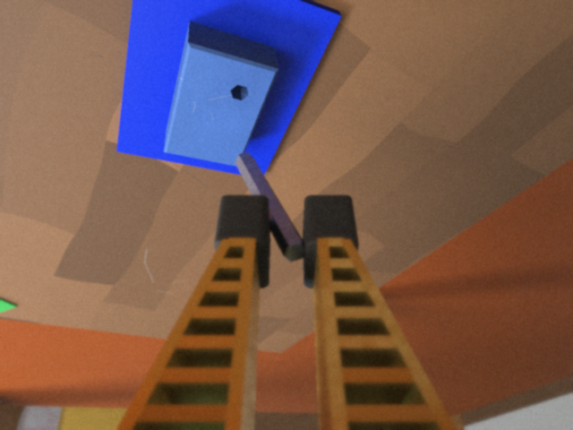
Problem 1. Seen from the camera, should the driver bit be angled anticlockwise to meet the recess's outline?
No
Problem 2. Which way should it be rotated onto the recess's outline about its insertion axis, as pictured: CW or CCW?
CW
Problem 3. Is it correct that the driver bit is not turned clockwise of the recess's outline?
Yes
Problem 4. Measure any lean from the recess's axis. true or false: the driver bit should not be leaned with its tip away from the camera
true
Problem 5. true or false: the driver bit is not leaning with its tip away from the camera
false
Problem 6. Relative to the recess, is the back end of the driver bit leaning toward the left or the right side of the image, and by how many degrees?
Toward the right side, 13.3 degrees
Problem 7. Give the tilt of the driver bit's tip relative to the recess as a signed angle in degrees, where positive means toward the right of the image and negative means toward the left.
-13.3°
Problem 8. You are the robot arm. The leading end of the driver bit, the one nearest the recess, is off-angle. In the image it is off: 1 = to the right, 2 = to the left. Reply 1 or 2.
2
